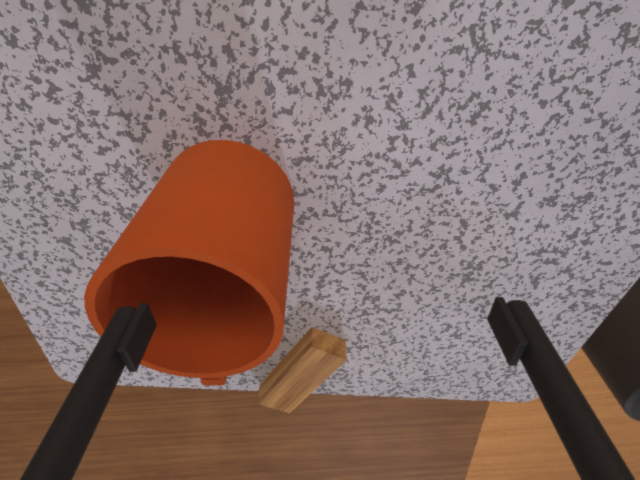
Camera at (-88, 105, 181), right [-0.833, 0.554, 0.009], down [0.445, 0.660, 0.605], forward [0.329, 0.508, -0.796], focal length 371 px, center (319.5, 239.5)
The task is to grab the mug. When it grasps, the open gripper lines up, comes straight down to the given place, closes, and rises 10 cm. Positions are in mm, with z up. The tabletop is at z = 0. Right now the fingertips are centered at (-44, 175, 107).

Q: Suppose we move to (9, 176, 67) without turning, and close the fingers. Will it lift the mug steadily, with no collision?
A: Yes

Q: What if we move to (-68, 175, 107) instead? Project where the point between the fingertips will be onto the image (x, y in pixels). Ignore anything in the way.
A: (395, 276)

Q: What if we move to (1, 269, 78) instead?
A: (349, 402)

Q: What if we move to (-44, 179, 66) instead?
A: (326, 236)

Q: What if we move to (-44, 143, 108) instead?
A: (252, 241)

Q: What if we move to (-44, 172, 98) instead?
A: (316, 282)

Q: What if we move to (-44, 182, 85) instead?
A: (332, 273)

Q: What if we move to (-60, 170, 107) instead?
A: (363, 277)
